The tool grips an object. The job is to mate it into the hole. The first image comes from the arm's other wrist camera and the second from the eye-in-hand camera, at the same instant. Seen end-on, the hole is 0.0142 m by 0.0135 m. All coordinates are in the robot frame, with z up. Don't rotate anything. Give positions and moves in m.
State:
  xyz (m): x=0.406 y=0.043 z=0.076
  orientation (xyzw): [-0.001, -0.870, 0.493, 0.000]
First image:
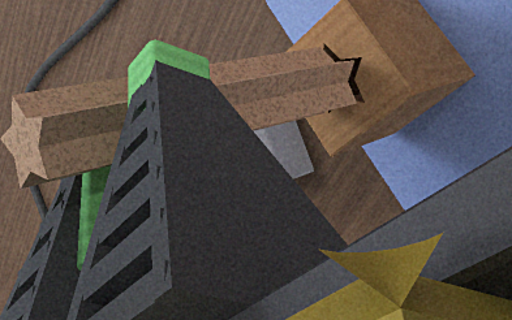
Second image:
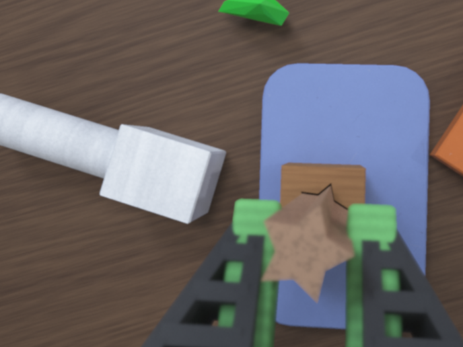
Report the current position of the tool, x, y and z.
x=0.406 y=0.043 z=0.076

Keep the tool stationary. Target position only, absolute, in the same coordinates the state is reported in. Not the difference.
x=0.406 y=0.043 z=0.076
